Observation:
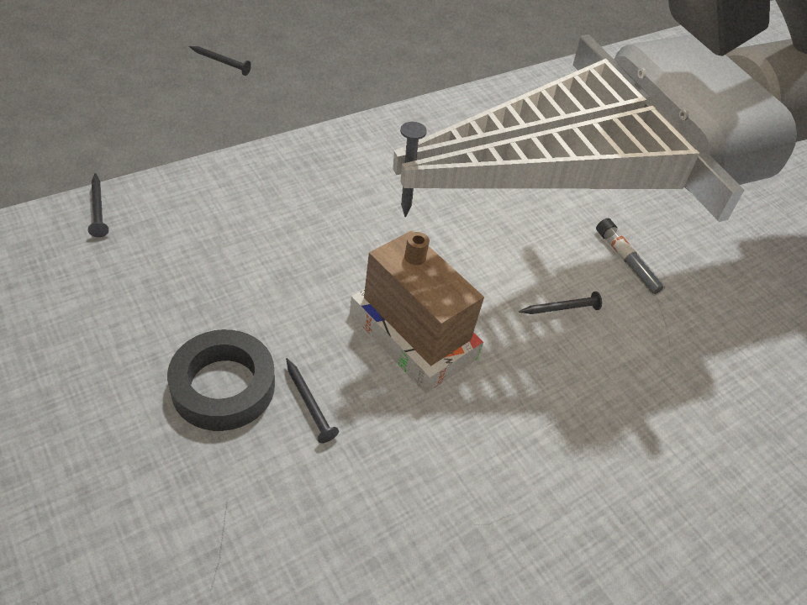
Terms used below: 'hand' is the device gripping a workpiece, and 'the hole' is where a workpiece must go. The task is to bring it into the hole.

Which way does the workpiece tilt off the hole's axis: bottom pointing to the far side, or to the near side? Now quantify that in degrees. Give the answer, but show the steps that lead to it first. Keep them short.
If it were straight, the workpiece would be seen about 47° from end-on
It's seen about 47° from end-on
Its upper end leans 47 - 47 = 0°
=> 0°
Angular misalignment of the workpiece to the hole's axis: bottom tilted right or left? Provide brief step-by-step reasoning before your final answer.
Bottom at (405,216)
30 mm back along its center line: (410,164)
If it were straight, that would be at (413,165)
The difference has a component of 3.3 px left
At about 2.35 px/mm, that's 3.3 / 2.35 = 1.4 mm
Its upper end leans asin(1.4 / 30) = 3° that way, so its bottom points right
=> Right
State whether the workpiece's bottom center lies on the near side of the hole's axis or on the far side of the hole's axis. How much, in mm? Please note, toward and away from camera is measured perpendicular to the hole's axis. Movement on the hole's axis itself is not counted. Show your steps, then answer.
Bottom at (405,216), hole at (418,239)
Gap along the axis ≈ 16.9 mm
Pushed straight in, it lands at (401,242)
Its miss has a component of 5.7 px to the near side
Scale that way ≈ 1.49 px/mm
Offset = 5.7 / 1.49 = 3.8 mm
=> Near side, 3.8 mm
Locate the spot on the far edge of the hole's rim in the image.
(419,235)
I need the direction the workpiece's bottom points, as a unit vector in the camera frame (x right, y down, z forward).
[-0.07, 0.65, 0.76]
